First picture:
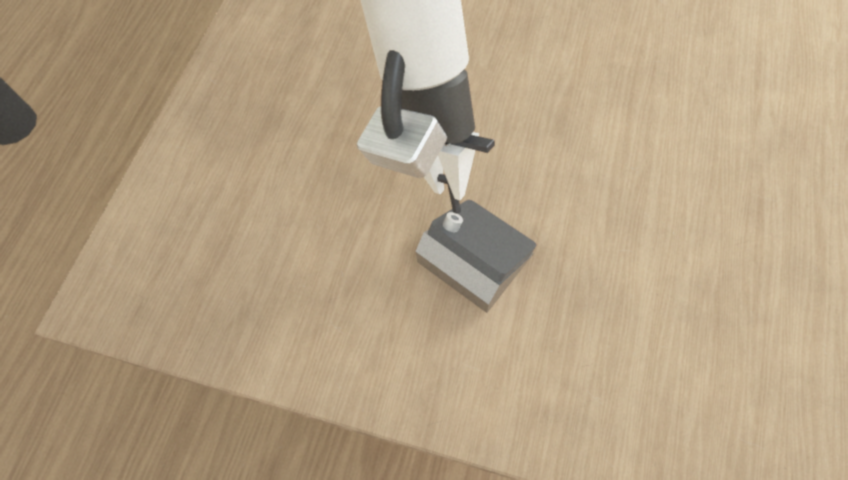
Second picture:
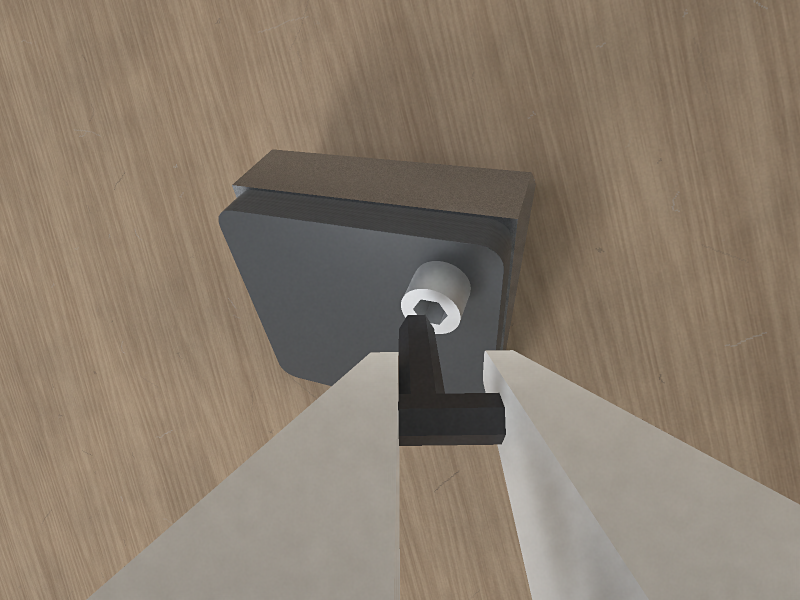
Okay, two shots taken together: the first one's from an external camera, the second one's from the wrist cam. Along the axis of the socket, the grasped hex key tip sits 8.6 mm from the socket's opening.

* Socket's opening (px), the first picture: (454, 217)
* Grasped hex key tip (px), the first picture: (457, 211)
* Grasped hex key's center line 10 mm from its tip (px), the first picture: (455, 202)
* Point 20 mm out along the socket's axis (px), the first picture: (463, 199)
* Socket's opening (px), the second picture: (430, 312)
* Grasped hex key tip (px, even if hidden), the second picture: (416, 328)
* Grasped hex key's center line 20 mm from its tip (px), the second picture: (420, 373)
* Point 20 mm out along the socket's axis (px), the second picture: (403, 376)
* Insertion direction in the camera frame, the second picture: [0.34, -0.69, 0.65]
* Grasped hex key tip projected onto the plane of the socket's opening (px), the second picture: (427, 302)
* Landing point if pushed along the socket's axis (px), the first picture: (453, 219)
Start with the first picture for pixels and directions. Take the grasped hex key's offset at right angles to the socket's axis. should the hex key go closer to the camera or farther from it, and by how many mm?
farther from the camera, 3 mm
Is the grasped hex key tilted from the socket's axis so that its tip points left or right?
Right
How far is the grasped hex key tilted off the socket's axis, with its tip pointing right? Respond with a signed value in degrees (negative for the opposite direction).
+26.3
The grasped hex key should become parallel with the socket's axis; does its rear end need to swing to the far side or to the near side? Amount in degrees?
Far side, 16.0°
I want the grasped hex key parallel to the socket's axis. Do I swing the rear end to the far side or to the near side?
Far side
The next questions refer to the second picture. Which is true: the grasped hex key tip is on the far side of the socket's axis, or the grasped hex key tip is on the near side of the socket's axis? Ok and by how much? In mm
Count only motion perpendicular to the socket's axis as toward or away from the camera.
Near side, 3 mm
